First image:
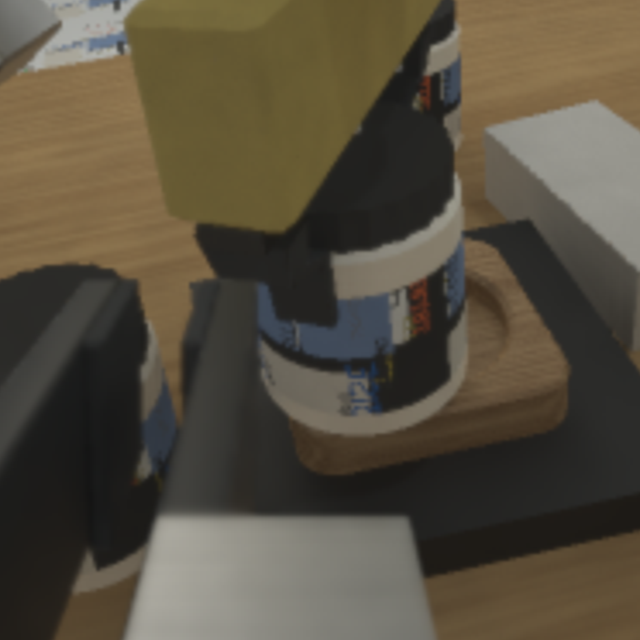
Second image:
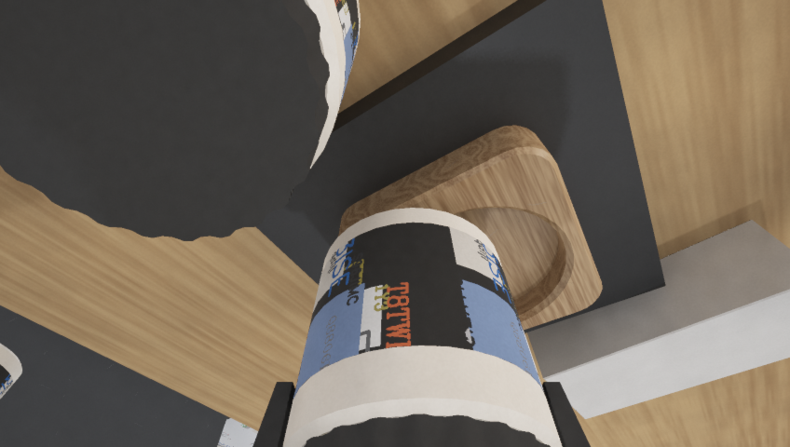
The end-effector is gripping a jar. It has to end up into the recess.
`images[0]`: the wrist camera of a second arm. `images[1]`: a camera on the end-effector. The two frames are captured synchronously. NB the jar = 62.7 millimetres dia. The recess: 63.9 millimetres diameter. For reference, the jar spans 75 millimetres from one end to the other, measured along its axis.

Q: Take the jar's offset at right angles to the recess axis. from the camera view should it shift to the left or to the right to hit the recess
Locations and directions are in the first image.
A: to the right

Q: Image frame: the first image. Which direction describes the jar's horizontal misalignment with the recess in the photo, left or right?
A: Left

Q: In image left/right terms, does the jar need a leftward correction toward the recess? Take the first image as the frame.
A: No

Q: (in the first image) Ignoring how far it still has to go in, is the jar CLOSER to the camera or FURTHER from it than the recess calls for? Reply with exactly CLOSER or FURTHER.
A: CLOSER

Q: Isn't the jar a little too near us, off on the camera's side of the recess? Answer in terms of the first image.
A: Yes
